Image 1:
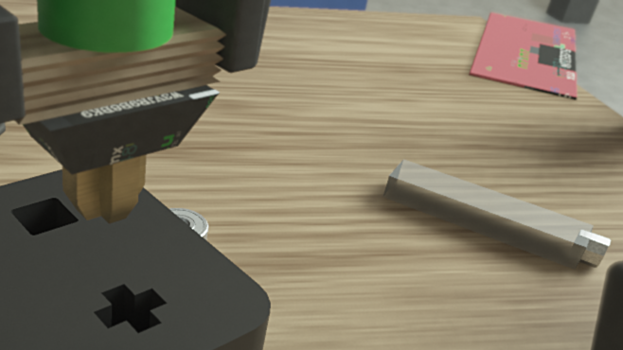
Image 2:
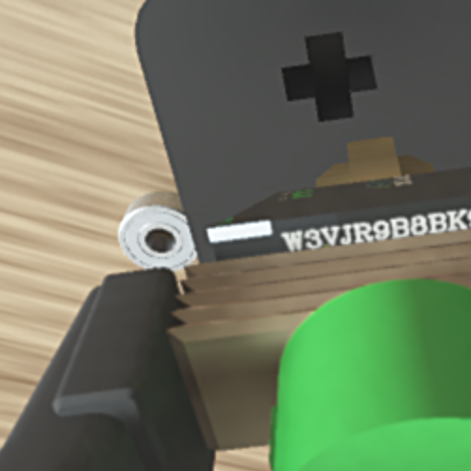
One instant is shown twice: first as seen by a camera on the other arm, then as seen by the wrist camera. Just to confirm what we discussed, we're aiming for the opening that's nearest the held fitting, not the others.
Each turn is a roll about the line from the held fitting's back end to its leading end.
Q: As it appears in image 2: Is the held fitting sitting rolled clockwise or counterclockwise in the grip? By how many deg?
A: 0°

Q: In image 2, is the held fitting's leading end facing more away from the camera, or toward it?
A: Away
